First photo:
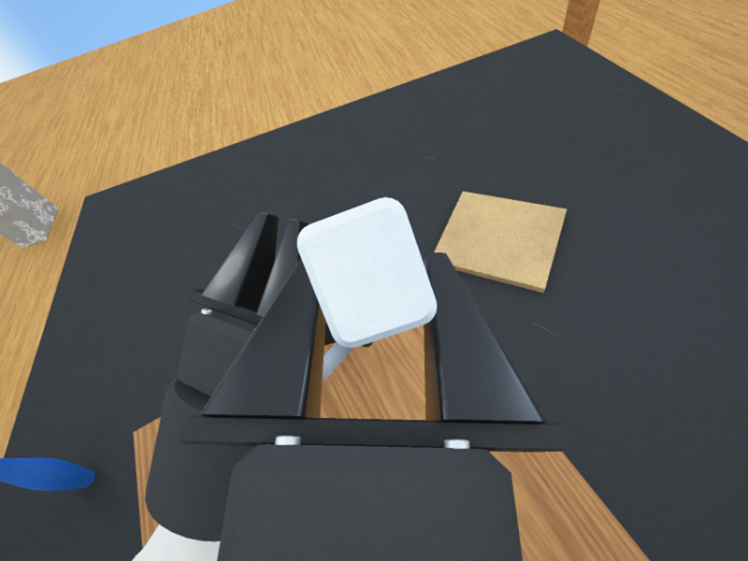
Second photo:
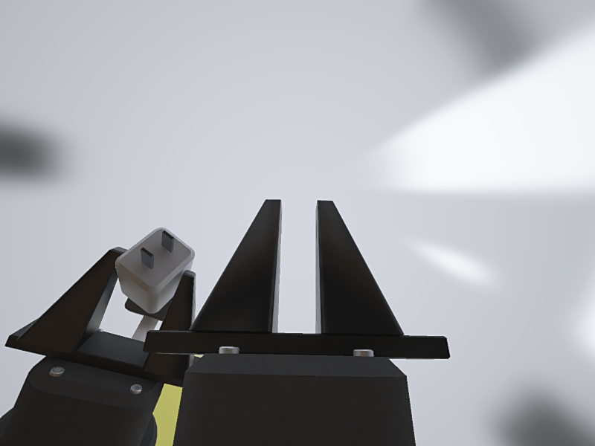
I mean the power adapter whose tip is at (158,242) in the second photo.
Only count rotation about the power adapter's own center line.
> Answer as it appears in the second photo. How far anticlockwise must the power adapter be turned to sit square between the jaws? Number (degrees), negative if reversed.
21
